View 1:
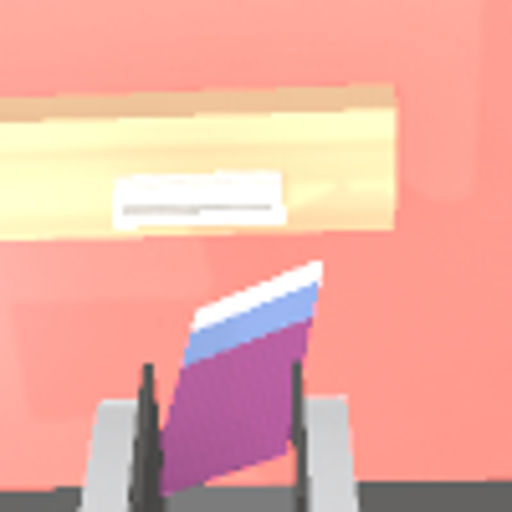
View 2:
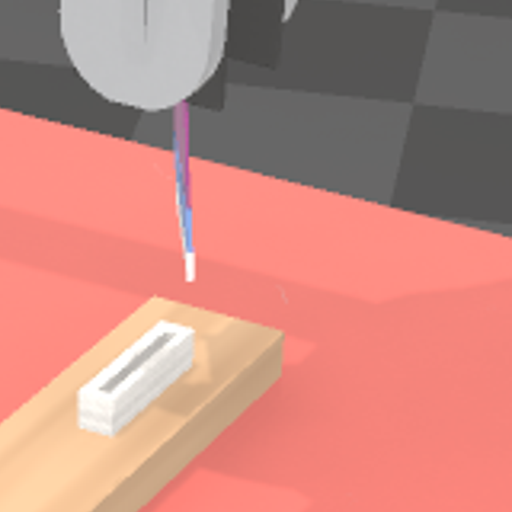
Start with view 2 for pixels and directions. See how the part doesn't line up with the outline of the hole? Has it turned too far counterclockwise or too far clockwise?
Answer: counterclockwise

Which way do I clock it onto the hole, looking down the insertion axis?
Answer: Clockwise

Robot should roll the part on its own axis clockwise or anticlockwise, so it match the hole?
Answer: clockwise

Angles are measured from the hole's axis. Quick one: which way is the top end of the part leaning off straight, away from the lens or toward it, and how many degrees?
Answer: Toward the lens, 8°

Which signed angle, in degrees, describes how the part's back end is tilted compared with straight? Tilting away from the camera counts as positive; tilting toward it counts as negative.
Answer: -8°

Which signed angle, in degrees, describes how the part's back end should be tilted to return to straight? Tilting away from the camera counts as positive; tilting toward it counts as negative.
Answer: +8°

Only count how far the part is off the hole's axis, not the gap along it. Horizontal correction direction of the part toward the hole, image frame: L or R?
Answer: L

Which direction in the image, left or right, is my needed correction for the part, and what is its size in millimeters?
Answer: Left, 5 mm

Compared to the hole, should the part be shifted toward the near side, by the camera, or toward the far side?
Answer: Toward the near side, 6 mm.

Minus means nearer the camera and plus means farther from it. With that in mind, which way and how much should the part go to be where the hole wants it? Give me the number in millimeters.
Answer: -6 mm

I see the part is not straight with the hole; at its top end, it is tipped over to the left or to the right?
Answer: It is tipped to the left.

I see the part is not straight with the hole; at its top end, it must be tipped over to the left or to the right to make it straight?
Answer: It must be tipped to the right.

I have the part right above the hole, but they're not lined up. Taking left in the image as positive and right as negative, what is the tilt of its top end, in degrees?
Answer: 4°

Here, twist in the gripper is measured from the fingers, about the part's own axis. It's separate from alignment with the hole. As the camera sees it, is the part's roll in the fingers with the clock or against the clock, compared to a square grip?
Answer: against the clock

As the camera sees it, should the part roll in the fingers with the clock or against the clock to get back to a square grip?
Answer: with the clock
